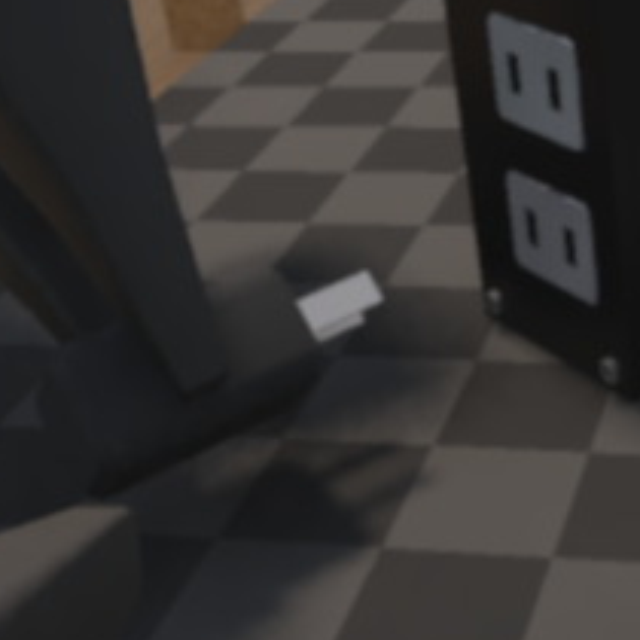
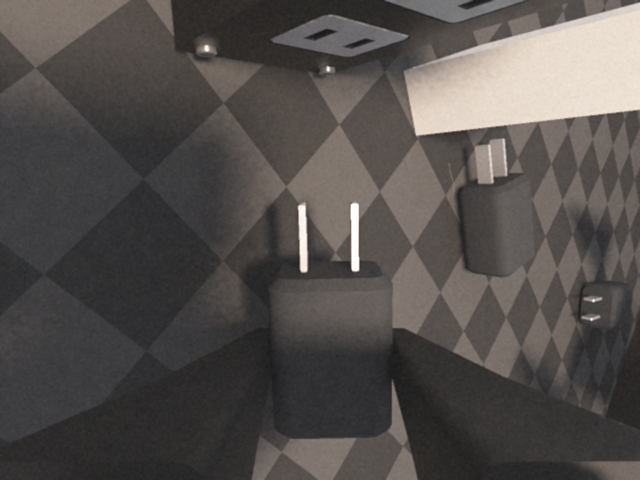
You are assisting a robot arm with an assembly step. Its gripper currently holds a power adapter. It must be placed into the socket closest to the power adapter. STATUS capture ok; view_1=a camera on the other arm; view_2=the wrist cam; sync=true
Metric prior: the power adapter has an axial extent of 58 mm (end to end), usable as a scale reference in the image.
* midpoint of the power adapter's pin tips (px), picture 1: [365, 296]
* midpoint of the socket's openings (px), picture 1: [550, 237]
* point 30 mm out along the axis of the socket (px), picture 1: [423, 291]
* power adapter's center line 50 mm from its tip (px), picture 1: [112, 412]
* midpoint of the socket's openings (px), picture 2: [340, 39]
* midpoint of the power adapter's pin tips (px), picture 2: [328, 202]
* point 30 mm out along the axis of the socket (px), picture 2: [344, 165]
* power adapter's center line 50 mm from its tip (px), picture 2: [331, 389]
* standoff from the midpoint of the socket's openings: 38.9 mm
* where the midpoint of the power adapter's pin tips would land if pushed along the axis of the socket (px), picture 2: [321, 34]
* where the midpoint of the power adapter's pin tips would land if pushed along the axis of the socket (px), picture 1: [532, 226]
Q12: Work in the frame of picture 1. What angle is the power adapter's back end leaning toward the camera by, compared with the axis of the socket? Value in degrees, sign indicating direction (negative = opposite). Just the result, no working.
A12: -1
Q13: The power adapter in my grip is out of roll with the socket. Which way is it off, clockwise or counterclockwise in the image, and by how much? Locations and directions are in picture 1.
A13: Counterclockwise, by 41°.
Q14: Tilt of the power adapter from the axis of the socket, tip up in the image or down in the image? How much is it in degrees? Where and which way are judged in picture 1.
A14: up, 2°
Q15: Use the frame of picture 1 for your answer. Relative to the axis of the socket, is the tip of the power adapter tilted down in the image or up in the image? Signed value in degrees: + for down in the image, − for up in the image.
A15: -2
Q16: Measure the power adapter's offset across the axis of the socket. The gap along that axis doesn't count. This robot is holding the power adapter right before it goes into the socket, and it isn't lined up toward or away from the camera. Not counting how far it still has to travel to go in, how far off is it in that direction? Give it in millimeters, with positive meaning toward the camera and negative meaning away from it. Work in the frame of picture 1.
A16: -5.1 mm
